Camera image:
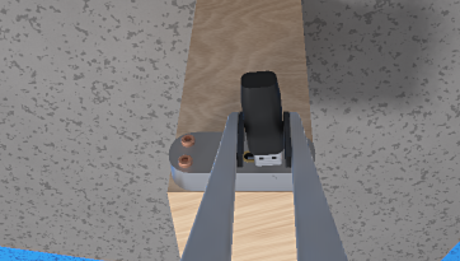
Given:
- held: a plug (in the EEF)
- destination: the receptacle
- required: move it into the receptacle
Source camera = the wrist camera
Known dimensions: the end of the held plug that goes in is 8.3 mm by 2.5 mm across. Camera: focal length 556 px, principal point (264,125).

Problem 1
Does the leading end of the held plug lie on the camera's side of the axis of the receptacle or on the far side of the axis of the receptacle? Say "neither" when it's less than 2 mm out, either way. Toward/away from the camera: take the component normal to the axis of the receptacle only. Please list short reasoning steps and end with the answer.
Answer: Leading end at (268,162), receptacle at (258,156)
Gap along the axis ≈ 2.7 mm
Pushed straight in, it lands at (268,168)
Its miss has a component of 12.4 px towards the camera
Scale that way ≈ 2.54 px/mm
Offset = 12.4 / 2.54 = 4.9 mm
Answer: camera's side
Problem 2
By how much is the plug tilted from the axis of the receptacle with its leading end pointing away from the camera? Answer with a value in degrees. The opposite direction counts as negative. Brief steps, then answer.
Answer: Leading end at (268,162)
30 mm back along its center line: (259,83)
If it were straight, that would be at (269,85)
The difference has a component of 2.2 px away from the camera
At about 2.6 px/mm, that's 2.2 / 2.6 = 0.8 mm
Its rear end leans asin(0.8 / 30) = 2° that way, so its leading end points towards the camera
Answer: -2
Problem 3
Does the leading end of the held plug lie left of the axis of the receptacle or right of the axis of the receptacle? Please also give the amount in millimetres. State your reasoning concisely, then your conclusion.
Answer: Leading end at (268,162), receptacle at (258,156)
Gap along the axis ≈ 2.7 mm
Pushed straight in, it lands at (268,168)
Its miss has a component of 10.1 px right
Scale that way ≈ 3.34 px/mm
Offset = 10.1 / 3.34 = 3.0 mm
Answer: right, 3.0 mm
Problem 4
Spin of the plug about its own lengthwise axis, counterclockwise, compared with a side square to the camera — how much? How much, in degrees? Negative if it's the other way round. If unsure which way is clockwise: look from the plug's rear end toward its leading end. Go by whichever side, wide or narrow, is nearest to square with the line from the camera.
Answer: -5
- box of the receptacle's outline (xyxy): [244, 152, 272, 160]
